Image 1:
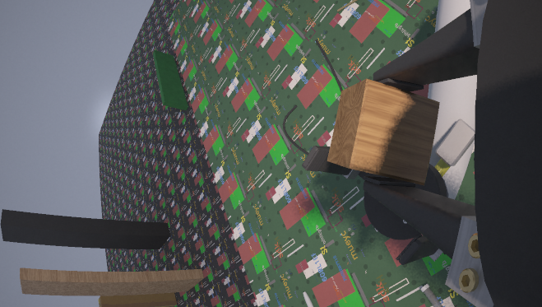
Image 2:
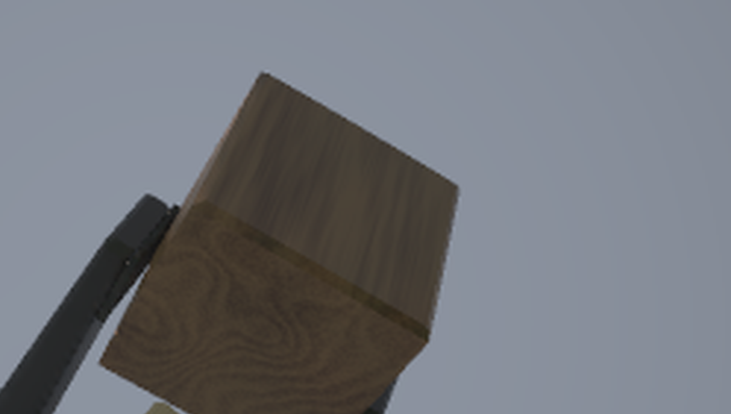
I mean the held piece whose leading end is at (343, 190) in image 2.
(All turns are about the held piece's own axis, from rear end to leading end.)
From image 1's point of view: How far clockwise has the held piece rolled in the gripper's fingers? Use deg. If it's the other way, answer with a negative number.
7
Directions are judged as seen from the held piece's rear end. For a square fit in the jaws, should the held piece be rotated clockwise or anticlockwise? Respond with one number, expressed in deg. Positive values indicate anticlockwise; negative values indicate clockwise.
7
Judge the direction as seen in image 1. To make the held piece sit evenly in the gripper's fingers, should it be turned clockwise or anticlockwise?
anticlockwise
